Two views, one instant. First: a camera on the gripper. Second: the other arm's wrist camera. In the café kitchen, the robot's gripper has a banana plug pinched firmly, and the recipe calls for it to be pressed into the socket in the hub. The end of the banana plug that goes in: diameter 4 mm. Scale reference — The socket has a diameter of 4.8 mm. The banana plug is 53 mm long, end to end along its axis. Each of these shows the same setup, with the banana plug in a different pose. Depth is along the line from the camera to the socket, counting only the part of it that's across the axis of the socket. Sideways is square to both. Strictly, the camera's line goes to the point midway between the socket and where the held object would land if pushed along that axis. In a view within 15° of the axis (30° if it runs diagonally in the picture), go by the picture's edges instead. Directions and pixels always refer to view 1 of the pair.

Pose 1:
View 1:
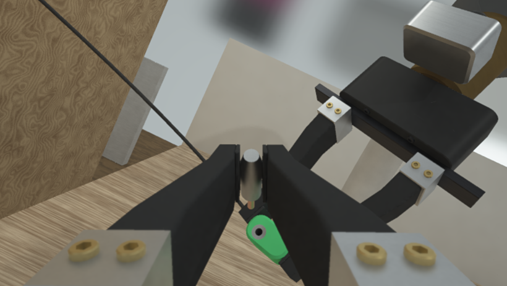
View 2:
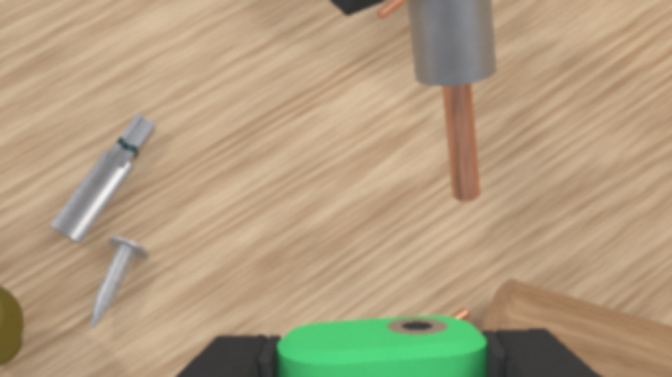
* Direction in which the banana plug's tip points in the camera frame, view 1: [0.01, 0.63, 0.78]

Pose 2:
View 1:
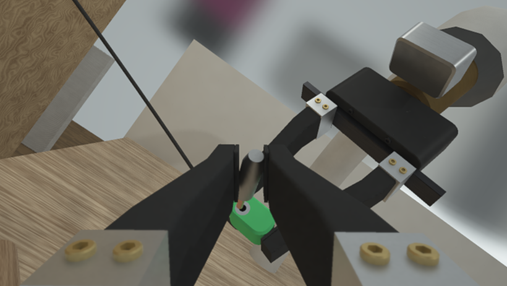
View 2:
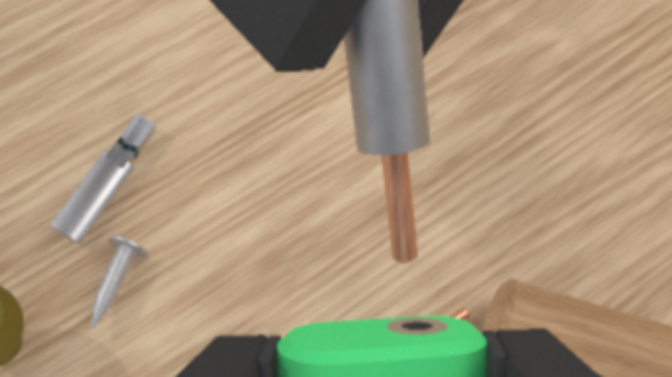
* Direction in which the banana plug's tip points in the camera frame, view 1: [-0.16, 0.62, 0.77]

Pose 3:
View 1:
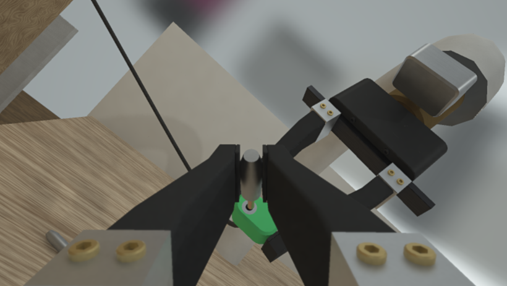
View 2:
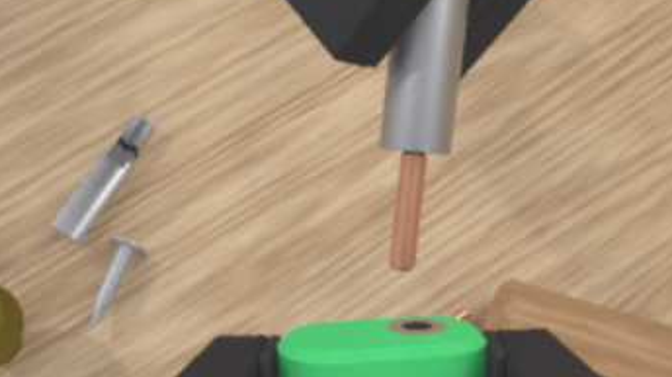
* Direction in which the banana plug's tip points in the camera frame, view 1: [0.01, 0.63, 0.78]
